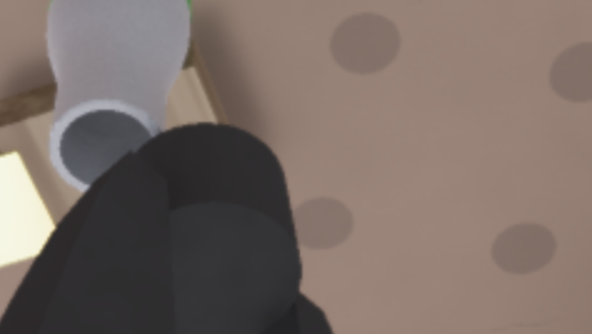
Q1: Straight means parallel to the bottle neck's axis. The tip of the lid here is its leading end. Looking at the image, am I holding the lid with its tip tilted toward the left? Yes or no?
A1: Yes

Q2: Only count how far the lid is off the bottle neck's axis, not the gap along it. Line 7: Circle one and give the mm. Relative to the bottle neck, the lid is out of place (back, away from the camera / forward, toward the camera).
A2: Back, away from the camera, 5 mm

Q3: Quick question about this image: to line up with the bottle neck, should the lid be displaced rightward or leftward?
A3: It should be displaced leftward.
